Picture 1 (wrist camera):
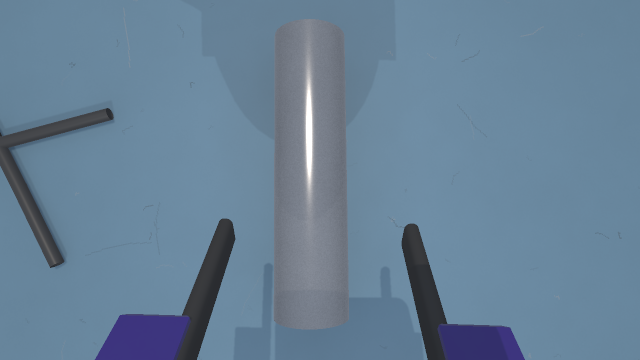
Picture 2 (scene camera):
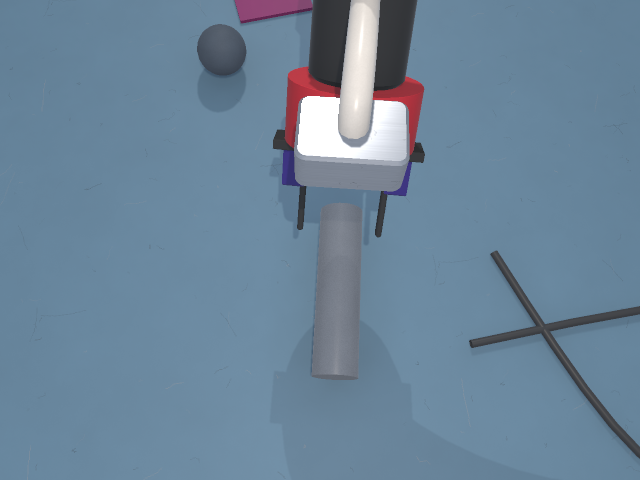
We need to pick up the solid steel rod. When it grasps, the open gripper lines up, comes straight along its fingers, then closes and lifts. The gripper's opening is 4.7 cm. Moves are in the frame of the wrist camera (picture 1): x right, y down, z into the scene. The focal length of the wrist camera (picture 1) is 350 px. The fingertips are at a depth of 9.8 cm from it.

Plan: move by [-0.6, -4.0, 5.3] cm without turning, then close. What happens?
It slips out of the fingers as they lift.
